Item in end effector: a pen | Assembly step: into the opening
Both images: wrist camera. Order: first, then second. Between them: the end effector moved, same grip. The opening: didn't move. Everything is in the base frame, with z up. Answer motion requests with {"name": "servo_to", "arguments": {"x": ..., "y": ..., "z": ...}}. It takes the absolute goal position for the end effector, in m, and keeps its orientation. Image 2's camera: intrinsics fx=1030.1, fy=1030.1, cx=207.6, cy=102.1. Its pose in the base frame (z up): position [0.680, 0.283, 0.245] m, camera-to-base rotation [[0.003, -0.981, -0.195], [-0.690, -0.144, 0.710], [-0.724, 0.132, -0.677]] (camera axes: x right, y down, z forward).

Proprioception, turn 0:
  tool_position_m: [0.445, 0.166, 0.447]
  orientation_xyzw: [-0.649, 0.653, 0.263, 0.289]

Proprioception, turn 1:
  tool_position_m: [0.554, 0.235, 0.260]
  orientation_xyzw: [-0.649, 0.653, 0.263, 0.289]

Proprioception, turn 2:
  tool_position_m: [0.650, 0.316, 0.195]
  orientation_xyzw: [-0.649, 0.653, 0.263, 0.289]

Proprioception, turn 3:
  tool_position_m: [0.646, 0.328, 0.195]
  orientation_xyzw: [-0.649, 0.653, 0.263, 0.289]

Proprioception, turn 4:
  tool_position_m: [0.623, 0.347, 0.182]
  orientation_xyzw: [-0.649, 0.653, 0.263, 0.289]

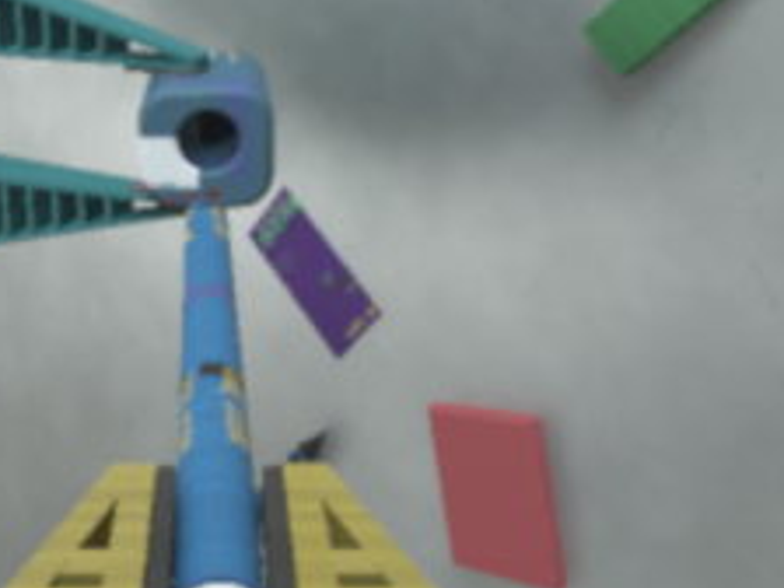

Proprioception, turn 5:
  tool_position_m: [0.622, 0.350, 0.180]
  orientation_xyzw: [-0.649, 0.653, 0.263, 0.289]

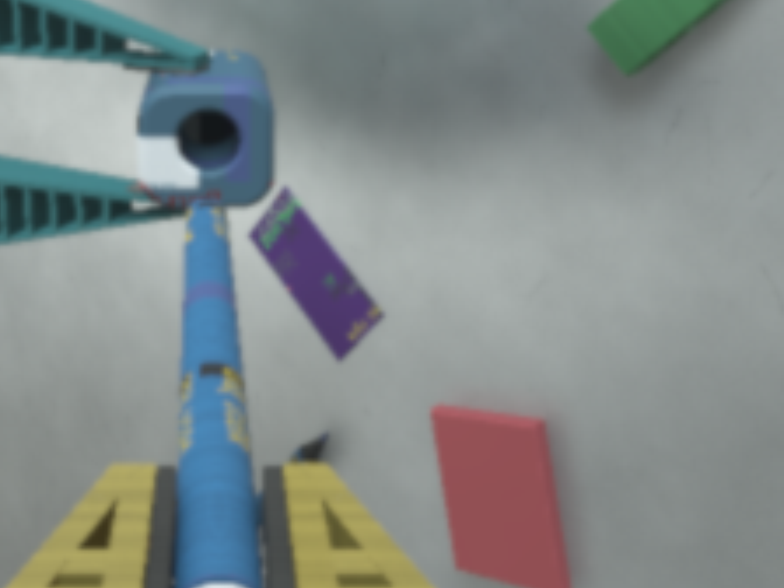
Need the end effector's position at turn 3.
[0.646, 0.328, 0.195]
